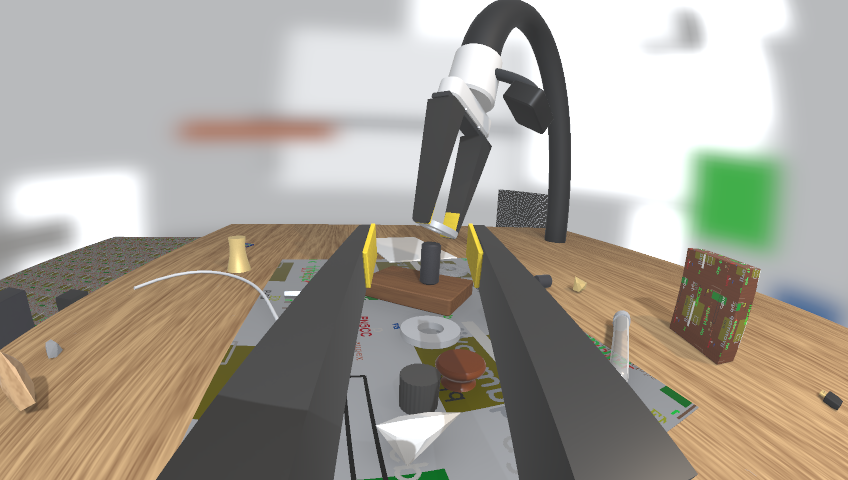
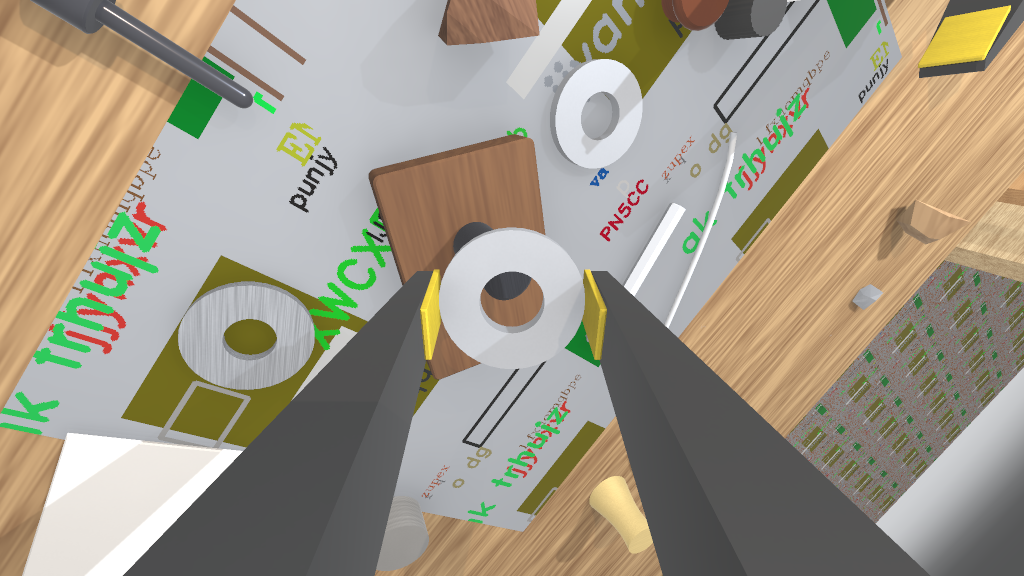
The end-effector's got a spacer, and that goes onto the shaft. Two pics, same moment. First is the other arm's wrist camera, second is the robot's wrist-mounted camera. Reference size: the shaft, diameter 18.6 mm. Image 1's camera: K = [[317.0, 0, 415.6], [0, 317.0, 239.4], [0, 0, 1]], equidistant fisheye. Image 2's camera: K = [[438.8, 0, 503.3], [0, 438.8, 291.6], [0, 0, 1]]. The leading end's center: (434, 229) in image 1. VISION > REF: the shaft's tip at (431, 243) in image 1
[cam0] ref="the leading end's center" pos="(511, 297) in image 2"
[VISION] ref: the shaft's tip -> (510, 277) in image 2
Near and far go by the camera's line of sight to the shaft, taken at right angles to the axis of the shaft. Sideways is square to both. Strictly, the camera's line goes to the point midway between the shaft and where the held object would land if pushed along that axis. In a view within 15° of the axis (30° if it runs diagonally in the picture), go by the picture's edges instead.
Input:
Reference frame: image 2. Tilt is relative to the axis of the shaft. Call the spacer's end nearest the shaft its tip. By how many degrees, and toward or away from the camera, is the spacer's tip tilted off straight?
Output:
21.6 degrees, away from the camera.
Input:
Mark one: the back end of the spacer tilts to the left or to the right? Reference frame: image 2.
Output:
left
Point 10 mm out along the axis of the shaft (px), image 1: (432, 232)
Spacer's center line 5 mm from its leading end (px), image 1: (436, 224)
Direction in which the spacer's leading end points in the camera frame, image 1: [-0.39, 0.92, -0.03]
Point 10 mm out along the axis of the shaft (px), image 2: (522, 289)
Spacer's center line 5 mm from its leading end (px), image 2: (512, 302)
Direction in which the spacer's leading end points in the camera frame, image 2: [0.00, -0.29, 0.96]
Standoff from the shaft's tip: 12.3 mm
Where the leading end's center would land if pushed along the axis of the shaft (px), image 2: (497, 282)
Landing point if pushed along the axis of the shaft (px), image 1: (433, 242)
